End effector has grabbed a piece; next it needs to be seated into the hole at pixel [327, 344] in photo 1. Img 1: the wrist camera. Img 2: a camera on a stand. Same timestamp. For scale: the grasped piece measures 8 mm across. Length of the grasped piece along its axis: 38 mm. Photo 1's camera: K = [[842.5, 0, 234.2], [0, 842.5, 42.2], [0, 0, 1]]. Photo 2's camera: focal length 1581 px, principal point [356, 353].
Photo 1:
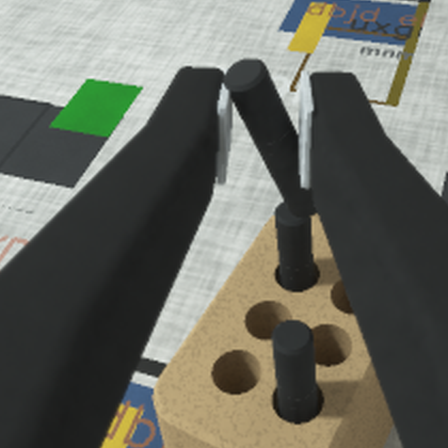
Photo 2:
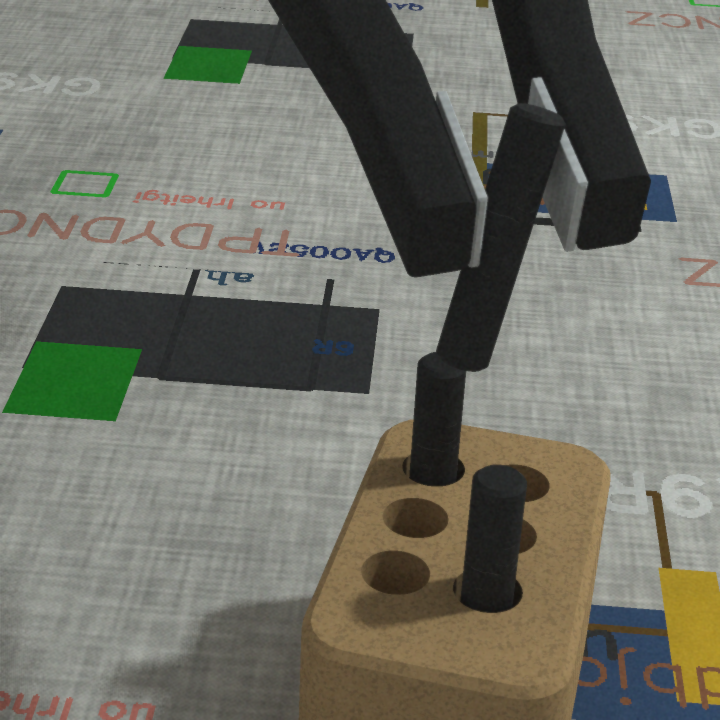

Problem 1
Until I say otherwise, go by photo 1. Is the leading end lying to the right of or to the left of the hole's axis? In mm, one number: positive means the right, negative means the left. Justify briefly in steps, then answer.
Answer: Leading end at [307, 203], hole at [327, 344]
Gap along the axis ≈ 34.4 mm
Pushed straight in, it lands at [314, 313]
Its miss has a component of 11.2 px to the left
Scale that way ≈ 4.57 px/mm
Offset = 11.2 / 4.57 = 2.5 mm
Final answer: -2.5
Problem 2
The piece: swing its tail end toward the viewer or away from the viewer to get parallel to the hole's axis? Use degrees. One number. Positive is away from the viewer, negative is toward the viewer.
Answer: 7
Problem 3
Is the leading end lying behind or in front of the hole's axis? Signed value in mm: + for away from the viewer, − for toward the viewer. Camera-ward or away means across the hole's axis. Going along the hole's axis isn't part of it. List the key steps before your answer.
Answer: Photo 1: leading end at [307, 203], hole at [327, 344]
Photo 2: leading end at [460, 361], hole at [415, 517]
Let g be the gap along the axis, d the offset away from photo 1's camera, and s the offset to the right in photo 1
s ≈ -2.5 mm
In photo 1 it looks 26.7 mm out along the axis: 0.58 g + 0.81 d + 0.01 s = 26.7
In photo 2 it looks 23.1 mm out along the axis: 0.8 g - 0.57 d - 0.19 s = 23.1
Solving: g = 34.3 mm, d = 8.4 mm
Final answer: 8.4
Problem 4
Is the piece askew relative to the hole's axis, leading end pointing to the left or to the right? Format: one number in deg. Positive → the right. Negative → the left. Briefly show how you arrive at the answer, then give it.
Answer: Leading end at [307, 203]
30 mm back along its center line: [259, 104]
If it were straight, that would be at [300, 85]
The difference has a component of 42.1 px to the left
At about 5.56 px/mm, that's 42.1 / 5.56 = 7.6 mm
Its tail end leans asin(7.6 / 30) = 15° that way, so its leading end points to the right
Final answer: 15
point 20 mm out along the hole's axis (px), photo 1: [324, 283]
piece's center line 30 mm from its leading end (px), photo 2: [521, 168]
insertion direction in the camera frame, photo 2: [-0.04, 0.85, 0.52]
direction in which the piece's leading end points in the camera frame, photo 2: [-0.26, 0.90, 0.35]
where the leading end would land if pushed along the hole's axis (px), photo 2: [444, 547]
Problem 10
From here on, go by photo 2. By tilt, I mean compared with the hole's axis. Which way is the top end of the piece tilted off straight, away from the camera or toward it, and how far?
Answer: Away from the camera, 11 degrees
